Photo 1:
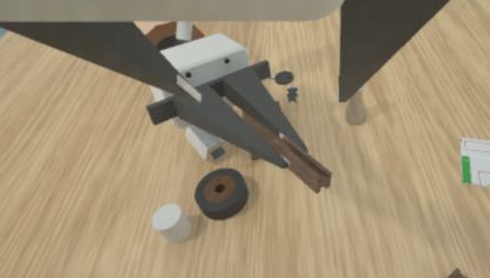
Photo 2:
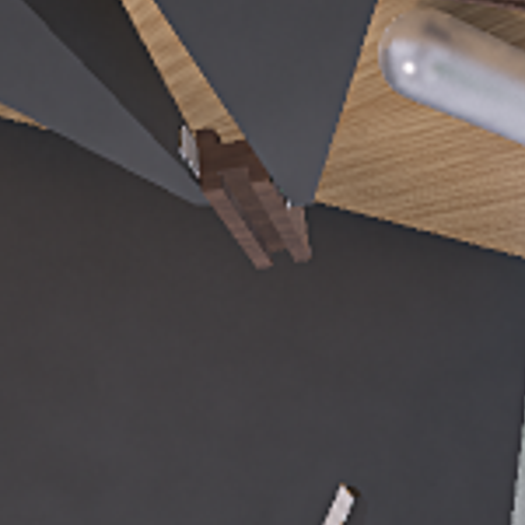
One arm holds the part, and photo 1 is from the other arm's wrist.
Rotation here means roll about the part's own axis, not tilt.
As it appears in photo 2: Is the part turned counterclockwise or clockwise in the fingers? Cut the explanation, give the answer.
counterclockwise

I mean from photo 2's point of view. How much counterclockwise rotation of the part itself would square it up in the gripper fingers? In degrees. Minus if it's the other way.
-11

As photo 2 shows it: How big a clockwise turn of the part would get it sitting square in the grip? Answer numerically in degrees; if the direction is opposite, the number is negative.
11

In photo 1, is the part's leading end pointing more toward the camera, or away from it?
toward

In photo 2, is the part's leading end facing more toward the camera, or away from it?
away
